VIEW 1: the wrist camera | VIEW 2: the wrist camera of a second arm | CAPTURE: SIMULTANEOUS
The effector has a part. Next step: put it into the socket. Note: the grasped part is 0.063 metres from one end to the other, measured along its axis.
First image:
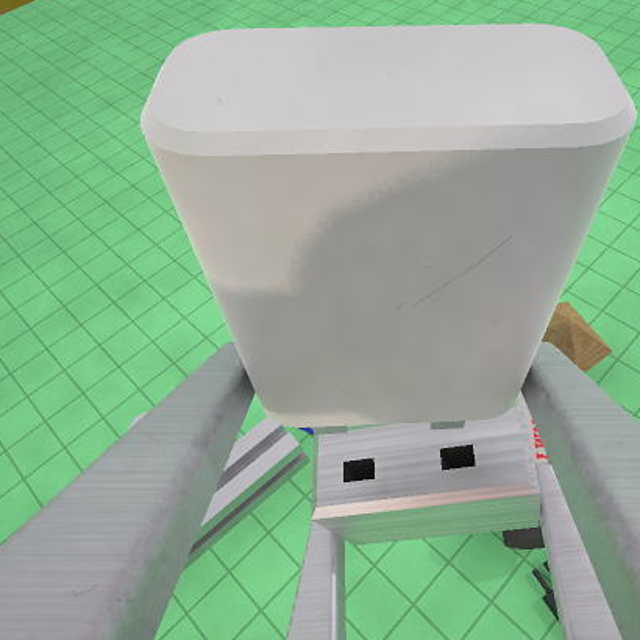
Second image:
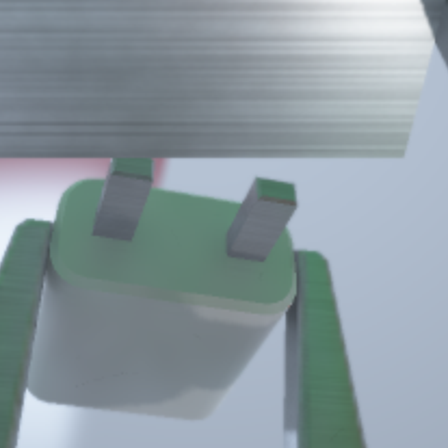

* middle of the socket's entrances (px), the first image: (407, 463)
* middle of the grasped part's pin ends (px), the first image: (388, 423)
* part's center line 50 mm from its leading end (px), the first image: (388, 203)
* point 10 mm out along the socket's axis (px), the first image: (396, 447)
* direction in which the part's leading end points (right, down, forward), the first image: [0.00, 0.55, 0.83]
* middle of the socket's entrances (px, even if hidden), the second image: (209, 112)
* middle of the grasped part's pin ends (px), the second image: (206, 177)
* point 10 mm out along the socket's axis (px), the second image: (208, 163)
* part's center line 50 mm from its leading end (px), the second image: (138, 330)
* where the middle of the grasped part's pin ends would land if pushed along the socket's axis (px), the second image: (208, 98)
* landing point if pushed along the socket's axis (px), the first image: (406, 452)

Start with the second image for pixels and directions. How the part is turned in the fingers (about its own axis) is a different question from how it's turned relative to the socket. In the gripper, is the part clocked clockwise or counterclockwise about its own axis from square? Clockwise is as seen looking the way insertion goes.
counterclockwise

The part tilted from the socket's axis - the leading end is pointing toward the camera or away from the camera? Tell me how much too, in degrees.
toward, 3°

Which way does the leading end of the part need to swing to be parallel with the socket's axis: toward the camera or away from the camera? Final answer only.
away

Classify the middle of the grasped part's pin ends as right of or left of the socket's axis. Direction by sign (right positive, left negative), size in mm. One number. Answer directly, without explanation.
0

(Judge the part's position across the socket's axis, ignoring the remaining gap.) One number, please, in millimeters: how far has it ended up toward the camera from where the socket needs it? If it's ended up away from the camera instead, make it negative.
-3 mm

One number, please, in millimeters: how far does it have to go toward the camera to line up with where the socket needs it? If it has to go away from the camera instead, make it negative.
+3 mm

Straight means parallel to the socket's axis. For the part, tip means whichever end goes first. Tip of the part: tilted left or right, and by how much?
Right by 15°

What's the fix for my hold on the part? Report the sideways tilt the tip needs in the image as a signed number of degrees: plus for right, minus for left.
-15°

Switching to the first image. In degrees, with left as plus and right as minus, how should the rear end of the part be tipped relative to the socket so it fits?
+14°

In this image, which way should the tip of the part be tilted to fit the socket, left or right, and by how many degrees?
Right, 14 degrees
